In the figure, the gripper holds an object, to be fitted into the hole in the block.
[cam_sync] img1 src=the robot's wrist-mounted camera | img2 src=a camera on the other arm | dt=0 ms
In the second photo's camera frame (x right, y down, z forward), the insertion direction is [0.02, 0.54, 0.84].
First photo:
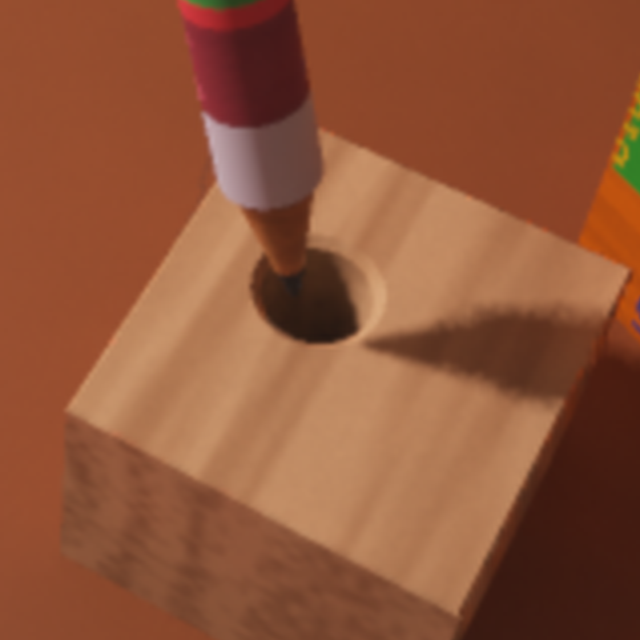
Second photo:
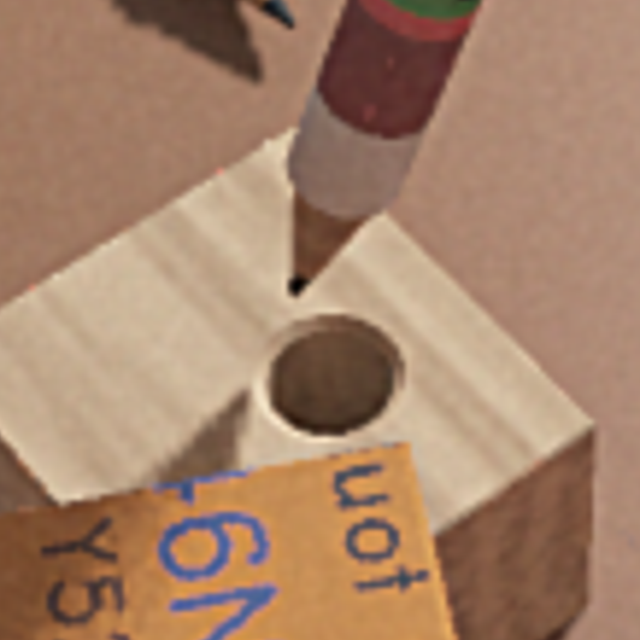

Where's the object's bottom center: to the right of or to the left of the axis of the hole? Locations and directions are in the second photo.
left
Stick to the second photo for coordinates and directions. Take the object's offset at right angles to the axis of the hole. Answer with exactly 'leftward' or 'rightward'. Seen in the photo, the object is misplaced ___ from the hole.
leftward
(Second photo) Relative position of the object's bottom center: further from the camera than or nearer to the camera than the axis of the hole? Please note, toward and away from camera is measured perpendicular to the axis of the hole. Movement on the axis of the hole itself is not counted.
further
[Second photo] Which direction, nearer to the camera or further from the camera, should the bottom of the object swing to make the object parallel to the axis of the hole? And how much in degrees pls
further, 4 deg
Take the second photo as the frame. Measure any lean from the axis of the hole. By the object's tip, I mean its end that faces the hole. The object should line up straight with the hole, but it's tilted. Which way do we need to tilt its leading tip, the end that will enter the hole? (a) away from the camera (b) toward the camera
a
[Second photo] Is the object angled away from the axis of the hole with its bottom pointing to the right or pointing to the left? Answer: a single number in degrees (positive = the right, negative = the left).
-19
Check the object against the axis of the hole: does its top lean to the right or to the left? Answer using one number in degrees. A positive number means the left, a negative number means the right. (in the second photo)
-19
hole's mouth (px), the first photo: (318, 290)
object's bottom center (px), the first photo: (294, 293)
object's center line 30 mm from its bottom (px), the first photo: (243, 34)
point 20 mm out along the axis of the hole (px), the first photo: (343, 169)
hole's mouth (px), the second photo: (328, 376)
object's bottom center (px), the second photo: (294, 294)
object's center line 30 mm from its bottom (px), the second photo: (399, 35)
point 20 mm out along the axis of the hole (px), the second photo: (313, 232)
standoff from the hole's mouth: 6 mm
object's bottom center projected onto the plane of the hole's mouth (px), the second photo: (299, 334)
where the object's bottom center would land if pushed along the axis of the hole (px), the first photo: (288, 326)
